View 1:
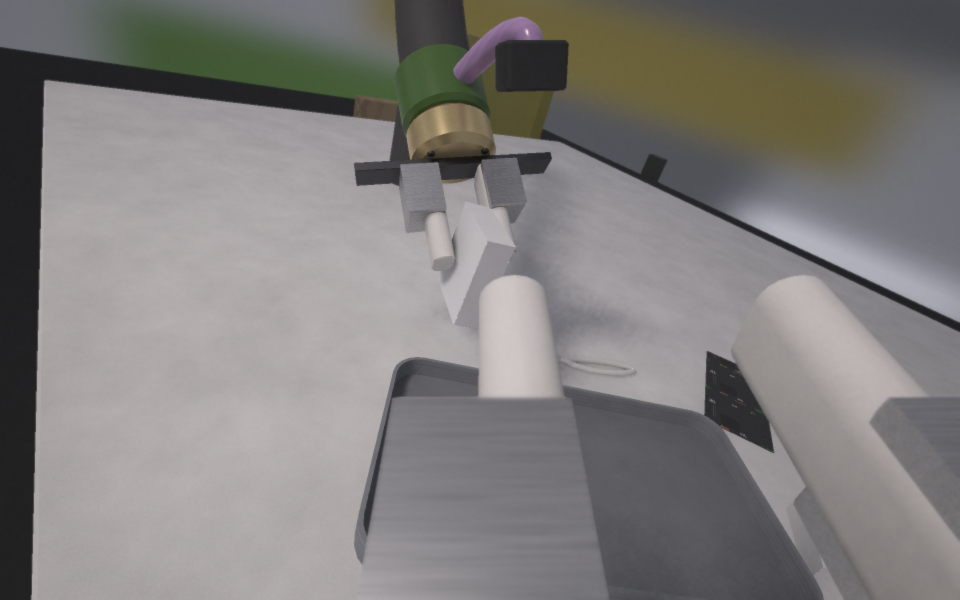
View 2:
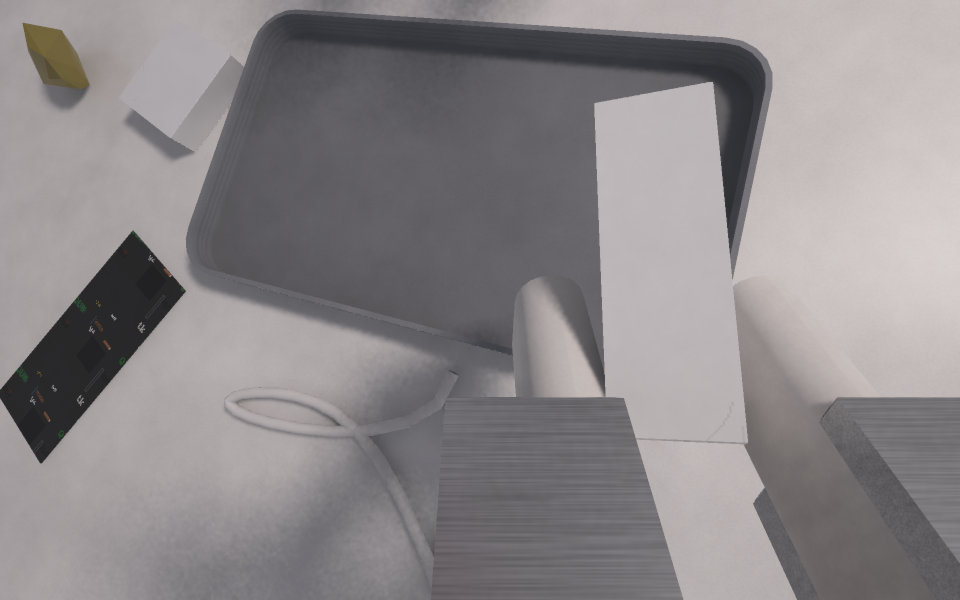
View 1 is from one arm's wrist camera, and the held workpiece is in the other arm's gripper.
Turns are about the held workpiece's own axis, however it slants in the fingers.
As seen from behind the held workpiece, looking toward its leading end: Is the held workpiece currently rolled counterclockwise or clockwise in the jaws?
Counterclockwise

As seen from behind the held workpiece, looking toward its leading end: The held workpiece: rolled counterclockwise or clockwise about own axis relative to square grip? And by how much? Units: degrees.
19 deg counterclockwise

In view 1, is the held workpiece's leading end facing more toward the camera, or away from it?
Toward

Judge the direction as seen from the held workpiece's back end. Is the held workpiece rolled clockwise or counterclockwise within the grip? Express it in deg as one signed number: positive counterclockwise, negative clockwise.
19

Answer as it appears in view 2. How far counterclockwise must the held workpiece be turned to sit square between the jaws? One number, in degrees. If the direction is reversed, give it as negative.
-19
